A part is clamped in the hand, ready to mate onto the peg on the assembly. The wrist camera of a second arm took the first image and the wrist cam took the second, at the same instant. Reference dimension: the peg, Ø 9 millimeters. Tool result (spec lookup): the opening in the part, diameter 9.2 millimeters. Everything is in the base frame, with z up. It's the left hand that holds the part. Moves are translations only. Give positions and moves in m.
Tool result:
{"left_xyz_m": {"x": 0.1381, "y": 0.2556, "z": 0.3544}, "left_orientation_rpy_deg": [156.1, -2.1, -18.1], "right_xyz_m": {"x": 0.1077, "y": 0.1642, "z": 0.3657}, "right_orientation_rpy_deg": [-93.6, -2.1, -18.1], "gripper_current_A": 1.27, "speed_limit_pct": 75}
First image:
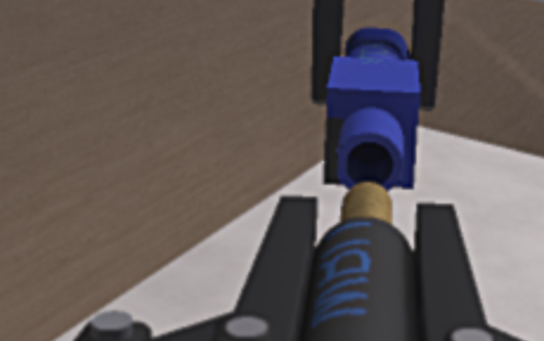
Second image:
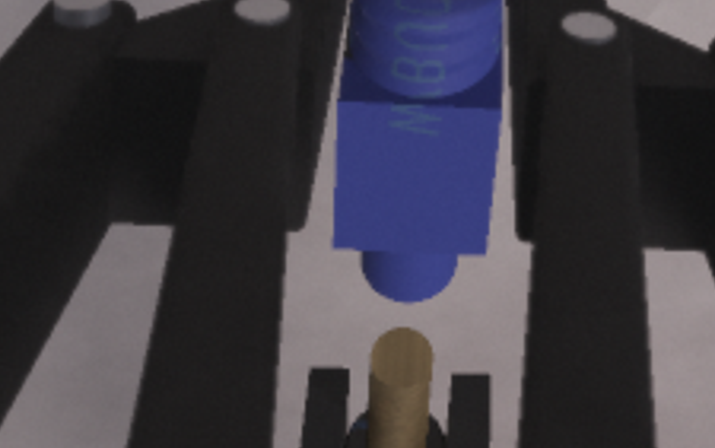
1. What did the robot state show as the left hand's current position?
{"x": 0.1381, "y": 0.2556, "z": 0.3544}
